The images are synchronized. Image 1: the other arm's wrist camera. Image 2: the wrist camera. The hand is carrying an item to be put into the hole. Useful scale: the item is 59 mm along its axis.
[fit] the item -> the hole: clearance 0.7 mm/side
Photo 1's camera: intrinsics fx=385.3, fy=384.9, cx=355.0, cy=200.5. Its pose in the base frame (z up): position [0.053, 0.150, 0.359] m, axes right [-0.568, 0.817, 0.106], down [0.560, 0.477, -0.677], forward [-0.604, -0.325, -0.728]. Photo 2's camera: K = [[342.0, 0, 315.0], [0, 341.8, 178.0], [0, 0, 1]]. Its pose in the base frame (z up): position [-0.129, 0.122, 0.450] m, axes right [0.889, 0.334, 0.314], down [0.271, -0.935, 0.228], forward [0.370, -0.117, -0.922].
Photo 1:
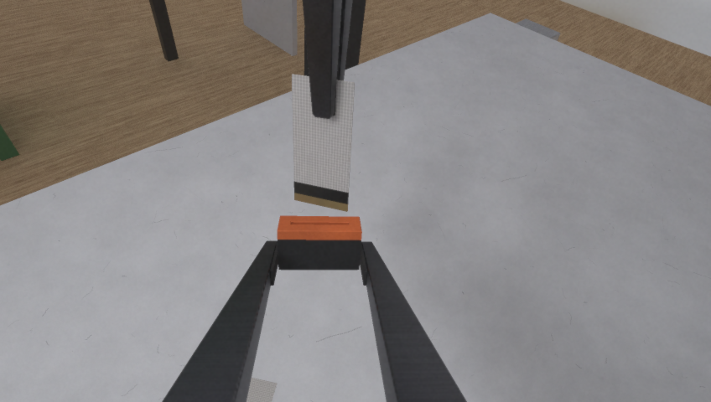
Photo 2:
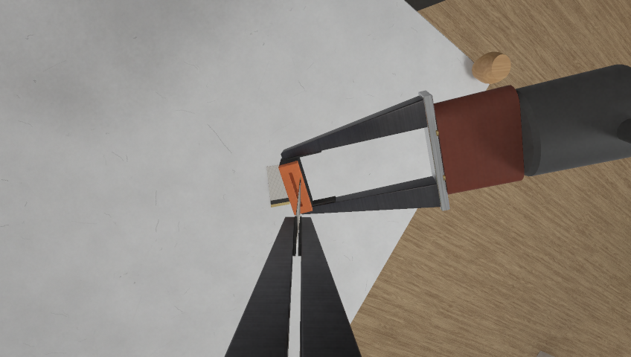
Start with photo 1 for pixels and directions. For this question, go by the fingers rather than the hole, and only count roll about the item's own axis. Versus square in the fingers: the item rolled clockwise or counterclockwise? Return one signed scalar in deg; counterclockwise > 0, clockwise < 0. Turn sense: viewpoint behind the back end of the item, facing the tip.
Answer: -4
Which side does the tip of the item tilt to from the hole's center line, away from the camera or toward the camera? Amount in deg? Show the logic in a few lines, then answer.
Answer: If it were straight, the item would be seen about 61° from end-on
It's seen about 60° from end-on
Its back end leans 61 - 60 = 1° toward the camera, so its tip points away from the camera
So: 1 deg away
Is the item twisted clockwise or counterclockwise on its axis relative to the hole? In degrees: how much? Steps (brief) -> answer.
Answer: Across its tip, its midline runs from [295, 199] to [347, 211]
Matched to the hole, that would run from [292, 205] to [348, 205]
So it's rolled about 22° clockwise
So: 22 deg clockwise
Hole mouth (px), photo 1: [320, 223]
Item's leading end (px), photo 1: [320, 205]
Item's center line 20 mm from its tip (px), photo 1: [321, 166]
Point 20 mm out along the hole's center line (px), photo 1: [320, 186]
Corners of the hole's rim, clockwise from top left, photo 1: [291, 221], [348, 222], [348, 224], [290, 224]
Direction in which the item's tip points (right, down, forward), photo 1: [-0.06, 0.87, 0.49]
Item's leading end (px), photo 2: [298, 195]
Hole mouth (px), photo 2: [295, 190]
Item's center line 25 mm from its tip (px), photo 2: [298, 210]
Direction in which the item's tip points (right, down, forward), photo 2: [-0.03, -0.35, 0.94]
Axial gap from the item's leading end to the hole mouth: 11.5 mm
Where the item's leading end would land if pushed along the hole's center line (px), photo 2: [299, 188]
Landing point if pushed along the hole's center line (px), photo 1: [320, 226]
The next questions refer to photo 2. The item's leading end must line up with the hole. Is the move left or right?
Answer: Left
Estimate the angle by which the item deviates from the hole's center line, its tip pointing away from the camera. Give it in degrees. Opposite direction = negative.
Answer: 1
